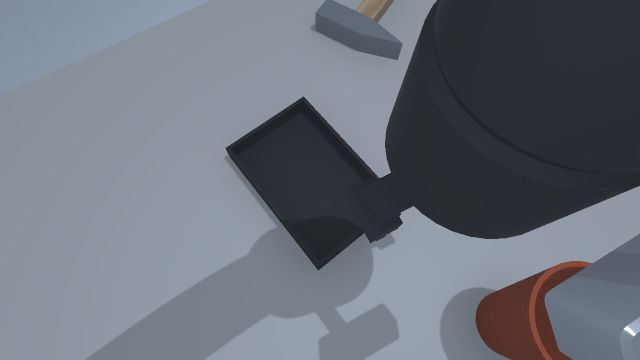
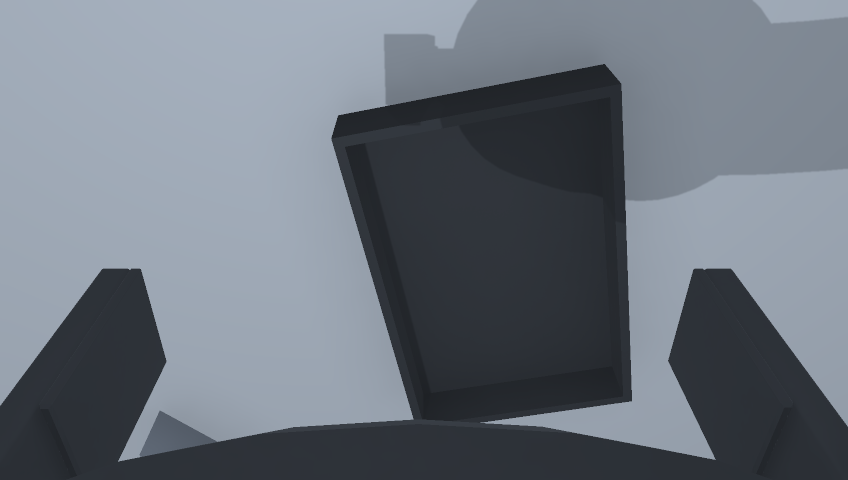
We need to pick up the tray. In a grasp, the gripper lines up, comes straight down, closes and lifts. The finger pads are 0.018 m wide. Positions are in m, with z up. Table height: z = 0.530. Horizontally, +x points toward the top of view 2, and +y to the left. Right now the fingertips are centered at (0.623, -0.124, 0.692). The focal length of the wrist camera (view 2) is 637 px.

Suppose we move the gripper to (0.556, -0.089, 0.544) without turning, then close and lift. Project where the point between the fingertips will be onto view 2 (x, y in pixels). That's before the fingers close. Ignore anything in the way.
(333, 214)

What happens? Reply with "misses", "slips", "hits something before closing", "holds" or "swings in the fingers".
holds

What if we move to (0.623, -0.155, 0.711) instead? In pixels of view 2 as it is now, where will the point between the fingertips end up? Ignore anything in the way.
(669, 414)

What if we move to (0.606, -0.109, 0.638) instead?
(356, 230)

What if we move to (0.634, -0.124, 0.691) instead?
(417, 247)

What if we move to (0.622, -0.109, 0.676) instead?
(334, 261)

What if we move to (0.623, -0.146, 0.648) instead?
(525, 183)
